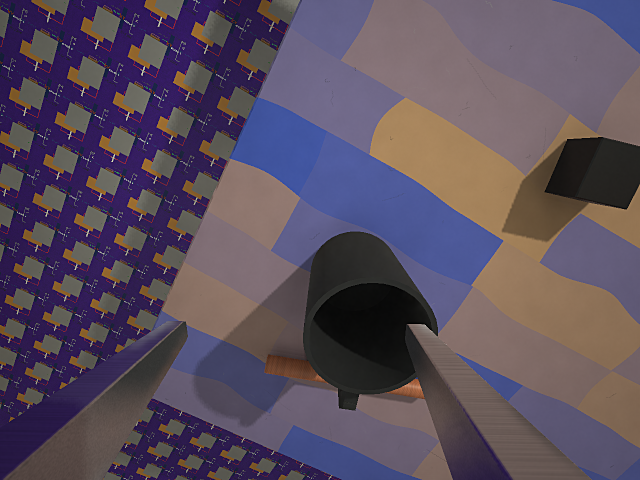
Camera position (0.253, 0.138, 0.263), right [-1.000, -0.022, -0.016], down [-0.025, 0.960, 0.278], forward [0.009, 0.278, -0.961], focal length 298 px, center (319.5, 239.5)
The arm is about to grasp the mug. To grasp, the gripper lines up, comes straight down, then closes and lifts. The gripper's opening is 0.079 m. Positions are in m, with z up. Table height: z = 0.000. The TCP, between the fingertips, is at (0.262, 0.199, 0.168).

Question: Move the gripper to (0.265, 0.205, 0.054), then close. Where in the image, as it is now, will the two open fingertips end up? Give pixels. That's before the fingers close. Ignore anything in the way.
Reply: (252, 248) and (360, 249)

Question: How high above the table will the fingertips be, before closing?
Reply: 0.054 m

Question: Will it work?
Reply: No.
